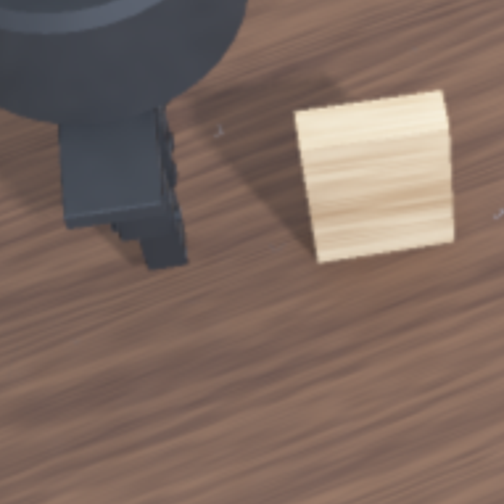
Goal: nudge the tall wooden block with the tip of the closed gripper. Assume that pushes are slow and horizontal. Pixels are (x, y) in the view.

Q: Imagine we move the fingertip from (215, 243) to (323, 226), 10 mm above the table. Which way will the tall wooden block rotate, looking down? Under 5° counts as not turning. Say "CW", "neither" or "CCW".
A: neither
